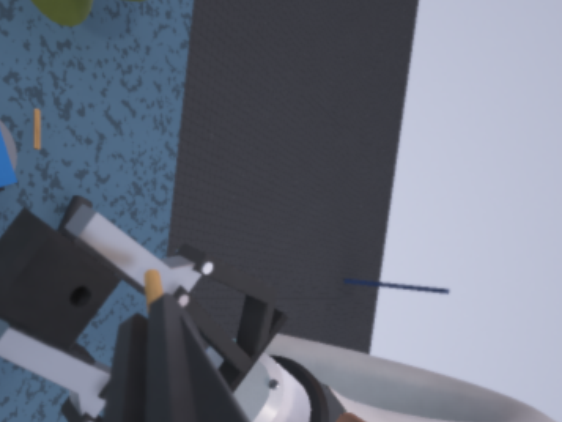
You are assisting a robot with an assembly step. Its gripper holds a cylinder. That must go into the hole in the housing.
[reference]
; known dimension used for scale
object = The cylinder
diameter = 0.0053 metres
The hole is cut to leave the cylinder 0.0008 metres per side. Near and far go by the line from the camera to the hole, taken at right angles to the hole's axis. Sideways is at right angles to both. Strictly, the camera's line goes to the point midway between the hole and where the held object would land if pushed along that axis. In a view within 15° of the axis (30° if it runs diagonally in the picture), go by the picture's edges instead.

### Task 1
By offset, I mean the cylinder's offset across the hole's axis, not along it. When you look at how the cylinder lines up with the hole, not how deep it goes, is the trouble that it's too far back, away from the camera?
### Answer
Yes

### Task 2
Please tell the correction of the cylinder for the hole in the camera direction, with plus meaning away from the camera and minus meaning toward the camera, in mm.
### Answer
-16.2 mm

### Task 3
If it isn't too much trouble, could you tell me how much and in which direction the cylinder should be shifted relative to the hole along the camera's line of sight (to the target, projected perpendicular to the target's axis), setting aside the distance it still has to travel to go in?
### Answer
16.2 mm toward the camera

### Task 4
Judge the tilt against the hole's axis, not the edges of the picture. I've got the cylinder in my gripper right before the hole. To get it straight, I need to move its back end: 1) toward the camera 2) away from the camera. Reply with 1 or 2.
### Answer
2

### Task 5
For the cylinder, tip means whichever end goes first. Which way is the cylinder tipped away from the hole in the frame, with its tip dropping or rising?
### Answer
rising

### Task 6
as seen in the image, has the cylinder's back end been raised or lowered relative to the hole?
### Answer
it's been lowered.

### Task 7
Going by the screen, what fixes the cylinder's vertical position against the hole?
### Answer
Bring it lower

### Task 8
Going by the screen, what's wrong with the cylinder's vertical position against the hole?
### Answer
It's high
